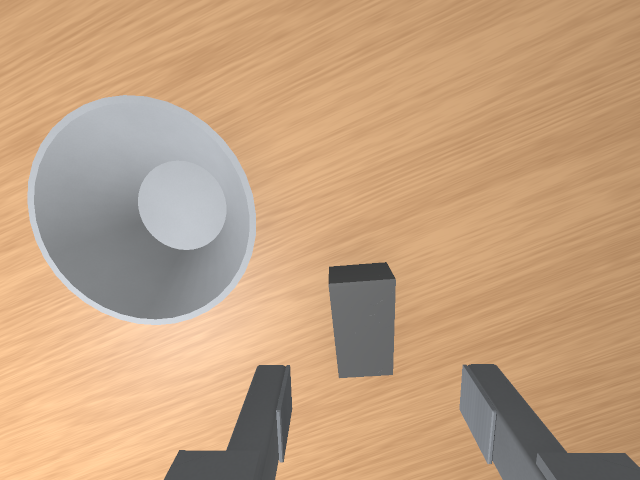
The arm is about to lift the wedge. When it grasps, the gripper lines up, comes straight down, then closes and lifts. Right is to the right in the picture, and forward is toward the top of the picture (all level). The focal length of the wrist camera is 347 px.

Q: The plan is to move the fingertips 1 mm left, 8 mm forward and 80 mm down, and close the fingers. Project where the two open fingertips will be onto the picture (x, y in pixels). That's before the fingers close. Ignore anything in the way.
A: [304, 295] and [414, 294]

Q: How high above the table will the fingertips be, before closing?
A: 26 mm

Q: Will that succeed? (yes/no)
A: yes

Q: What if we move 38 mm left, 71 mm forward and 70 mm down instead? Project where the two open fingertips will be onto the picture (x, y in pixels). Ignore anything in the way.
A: [236, 195] and [357, 192]

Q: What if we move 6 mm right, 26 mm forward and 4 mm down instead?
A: [307, 322] and [478, 321]

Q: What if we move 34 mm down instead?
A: [299, 344] and [435, 343]

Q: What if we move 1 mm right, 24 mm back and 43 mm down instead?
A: [303, 376] and [429, 376]

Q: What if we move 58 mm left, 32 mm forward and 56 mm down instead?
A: [196, 268] and [319, 267]

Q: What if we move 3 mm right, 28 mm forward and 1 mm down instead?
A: [298, 323] and [475, 322]

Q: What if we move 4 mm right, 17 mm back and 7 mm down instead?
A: [302, 410] and [459, 411]

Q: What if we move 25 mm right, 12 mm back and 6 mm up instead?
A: [353, 424] and [528, 425]
